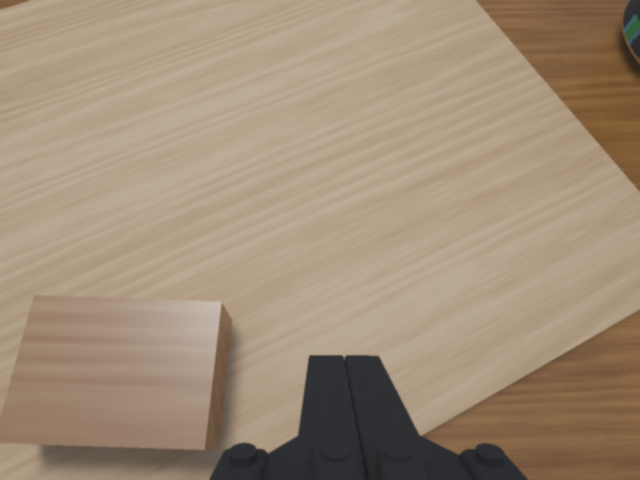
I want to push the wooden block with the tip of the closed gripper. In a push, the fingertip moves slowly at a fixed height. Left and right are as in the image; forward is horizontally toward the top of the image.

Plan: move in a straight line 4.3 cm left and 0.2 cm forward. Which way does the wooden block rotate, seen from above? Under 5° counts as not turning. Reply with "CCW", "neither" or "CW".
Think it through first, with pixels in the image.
The push goes from (343, 380) to (184, 373).
In the image, it goes mostly left.
The center of mass is at (128, 373). Projected to the push's height, it's at (120, 370).
The push's line passes through the center of mass.
Pushing left, through the center of mass, slides it with almost no turn.
Answer: neither
